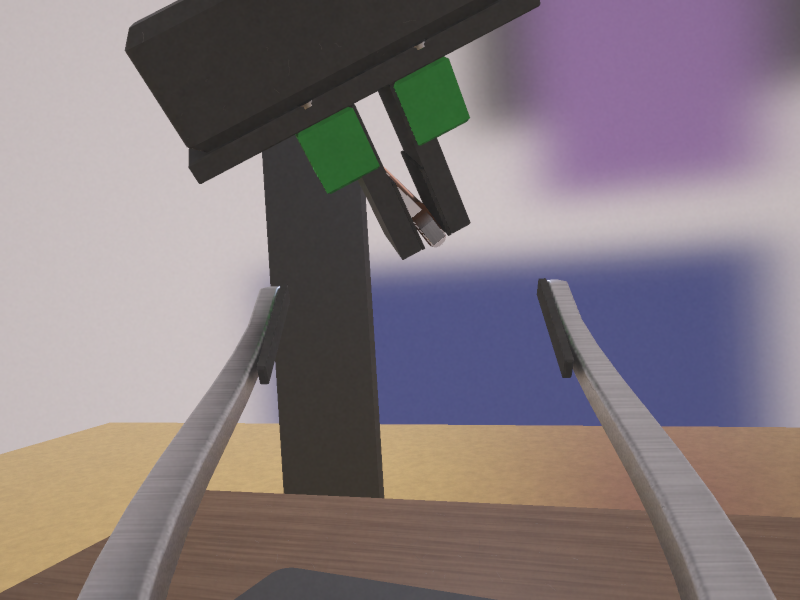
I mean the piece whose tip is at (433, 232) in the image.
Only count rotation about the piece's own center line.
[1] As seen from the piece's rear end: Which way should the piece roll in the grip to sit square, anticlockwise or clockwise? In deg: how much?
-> 12 degrees anticlockwise

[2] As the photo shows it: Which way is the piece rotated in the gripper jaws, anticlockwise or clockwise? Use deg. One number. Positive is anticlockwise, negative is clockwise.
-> 12

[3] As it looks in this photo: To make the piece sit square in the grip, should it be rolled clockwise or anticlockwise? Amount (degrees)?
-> 12 degrees clockwise

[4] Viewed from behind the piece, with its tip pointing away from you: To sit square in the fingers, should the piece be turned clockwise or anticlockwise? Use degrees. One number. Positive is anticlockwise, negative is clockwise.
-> 12
